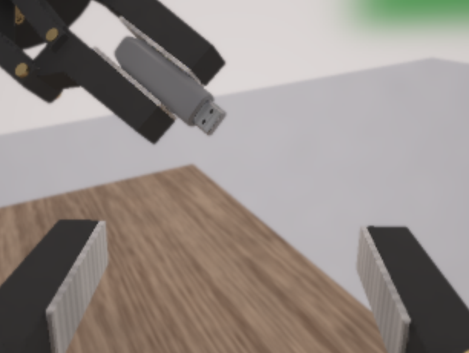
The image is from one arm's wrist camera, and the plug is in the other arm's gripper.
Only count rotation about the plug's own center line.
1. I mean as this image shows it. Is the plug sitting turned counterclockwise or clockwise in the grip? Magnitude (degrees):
counterclockwise, 8°
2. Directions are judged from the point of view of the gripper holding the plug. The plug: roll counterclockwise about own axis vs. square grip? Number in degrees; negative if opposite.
-8
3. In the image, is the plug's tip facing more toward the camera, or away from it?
toward
